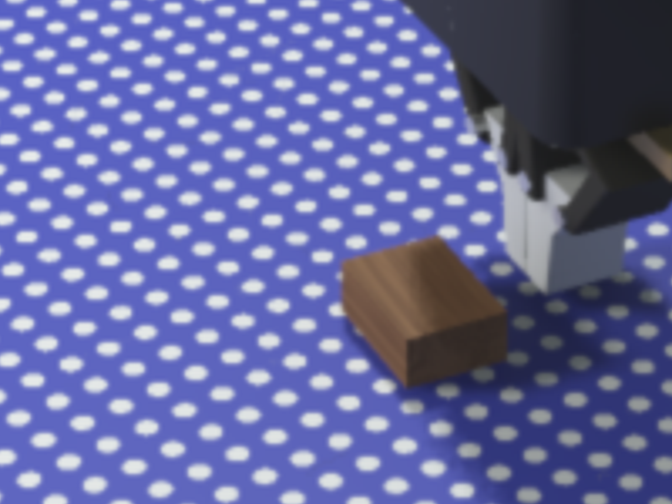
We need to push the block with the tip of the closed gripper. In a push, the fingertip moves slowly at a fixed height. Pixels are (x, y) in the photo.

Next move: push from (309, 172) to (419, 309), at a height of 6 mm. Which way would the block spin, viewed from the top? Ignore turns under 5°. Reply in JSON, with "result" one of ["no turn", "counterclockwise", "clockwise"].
{"result": "no turn"}

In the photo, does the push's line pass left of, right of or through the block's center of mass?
Through it

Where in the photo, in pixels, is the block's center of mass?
(423, 310)

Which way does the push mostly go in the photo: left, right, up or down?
down
